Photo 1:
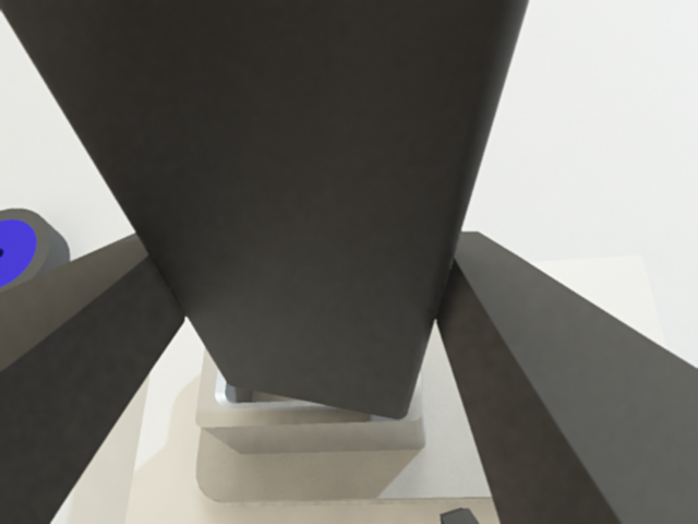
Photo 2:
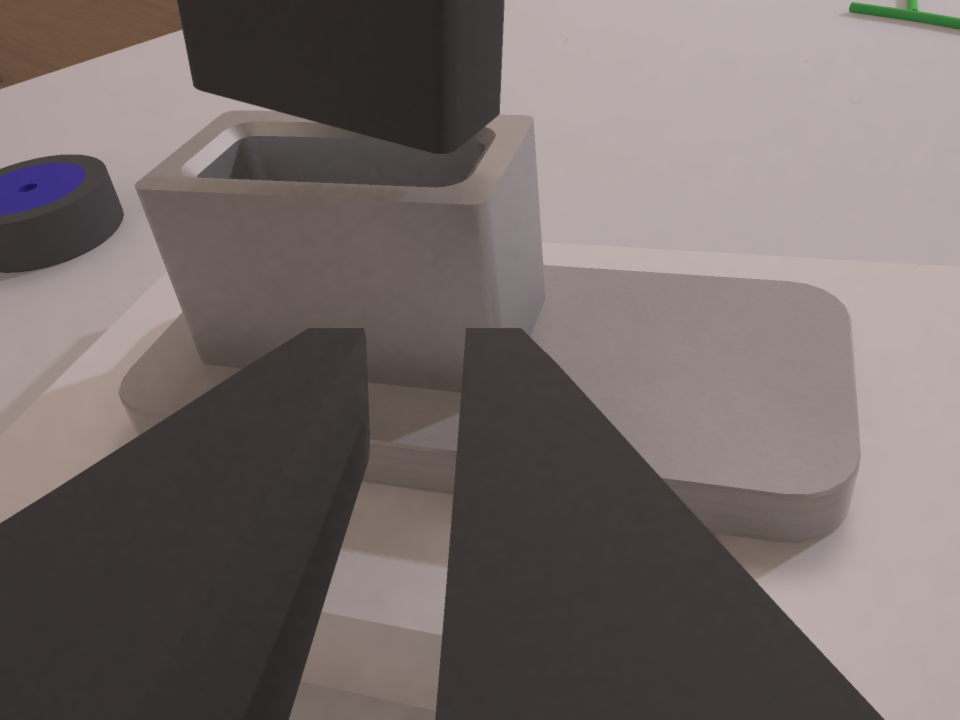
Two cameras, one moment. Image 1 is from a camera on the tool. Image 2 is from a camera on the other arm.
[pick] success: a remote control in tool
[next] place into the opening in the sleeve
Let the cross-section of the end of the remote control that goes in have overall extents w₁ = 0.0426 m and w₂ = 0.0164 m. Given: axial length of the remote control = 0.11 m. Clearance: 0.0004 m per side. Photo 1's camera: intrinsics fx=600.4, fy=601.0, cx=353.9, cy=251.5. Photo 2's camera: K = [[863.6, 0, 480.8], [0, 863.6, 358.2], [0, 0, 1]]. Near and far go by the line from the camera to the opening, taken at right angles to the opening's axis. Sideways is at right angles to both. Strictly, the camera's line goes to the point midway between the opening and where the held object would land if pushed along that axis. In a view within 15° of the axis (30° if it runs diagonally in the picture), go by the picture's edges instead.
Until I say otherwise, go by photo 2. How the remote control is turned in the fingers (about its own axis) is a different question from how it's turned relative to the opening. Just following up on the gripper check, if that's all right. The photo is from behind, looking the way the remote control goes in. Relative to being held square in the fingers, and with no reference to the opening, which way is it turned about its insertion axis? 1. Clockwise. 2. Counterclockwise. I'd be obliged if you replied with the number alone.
1
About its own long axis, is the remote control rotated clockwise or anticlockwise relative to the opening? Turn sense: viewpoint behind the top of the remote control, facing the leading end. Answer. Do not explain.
clockwise
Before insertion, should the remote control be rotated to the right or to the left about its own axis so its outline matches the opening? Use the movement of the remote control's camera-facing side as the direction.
right
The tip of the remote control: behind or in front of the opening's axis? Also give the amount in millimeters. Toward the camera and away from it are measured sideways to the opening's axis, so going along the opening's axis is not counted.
6 mm in front
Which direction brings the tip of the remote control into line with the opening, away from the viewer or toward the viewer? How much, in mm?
6 mm away
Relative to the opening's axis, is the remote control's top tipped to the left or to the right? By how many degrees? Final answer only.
7° right
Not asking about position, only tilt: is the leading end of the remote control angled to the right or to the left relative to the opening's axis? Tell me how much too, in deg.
7° left
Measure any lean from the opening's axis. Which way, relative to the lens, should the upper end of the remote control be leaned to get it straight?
Away from the lens
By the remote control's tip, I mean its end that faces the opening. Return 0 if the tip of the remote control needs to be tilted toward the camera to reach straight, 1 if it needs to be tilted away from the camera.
0
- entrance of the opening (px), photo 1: (308, 364)
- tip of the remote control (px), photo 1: (321, 368)
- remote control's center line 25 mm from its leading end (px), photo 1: (314, 326)
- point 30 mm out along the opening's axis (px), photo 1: (279, 317)
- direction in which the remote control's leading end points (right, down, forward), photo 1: [0.00, 0.49, 0.87]
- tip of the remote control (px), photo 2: (343, 99)
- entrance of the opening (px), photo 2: (337, 151)
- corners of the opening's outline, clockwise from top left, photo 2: (185, 171), (239, 125), (488, 130), (455, 182)
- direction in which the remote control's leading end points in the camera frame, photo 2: [-0.03, 0.77, 0.64]
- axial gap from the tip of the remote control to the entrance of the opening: 10 mm
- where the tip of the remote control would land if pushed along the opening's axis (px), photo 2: (357, 165)
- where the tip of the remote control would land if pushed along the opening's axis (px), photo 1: (328, 381)
